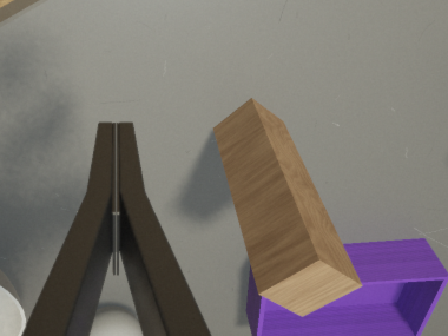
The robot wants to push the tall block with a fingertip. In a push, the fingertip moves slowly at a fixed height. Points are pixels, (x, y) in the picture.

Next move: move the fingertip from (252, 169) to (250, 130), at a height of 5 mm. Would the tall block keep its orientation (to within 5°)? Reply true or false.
false
